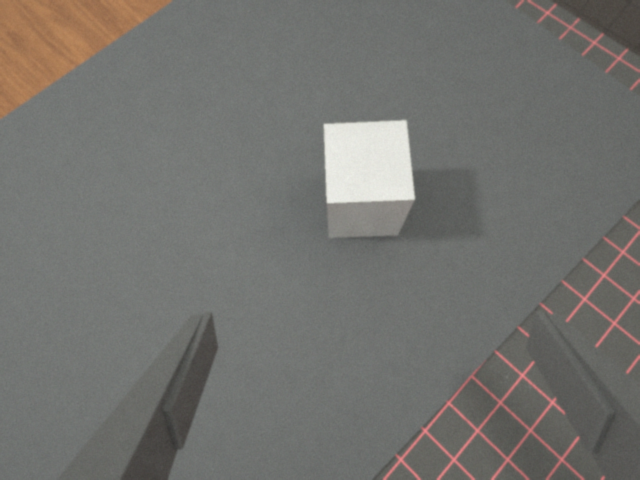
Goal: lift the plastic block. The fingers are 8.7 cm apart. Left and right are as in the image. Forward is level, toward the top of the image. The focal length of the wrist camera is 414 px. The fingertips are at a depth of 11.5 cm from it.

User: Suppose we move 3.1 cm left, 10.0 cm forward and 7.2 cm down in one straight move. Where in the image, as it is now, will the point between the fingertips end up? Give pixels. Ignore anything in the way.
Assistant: [291, 146]

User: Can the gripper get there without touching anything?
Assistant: No
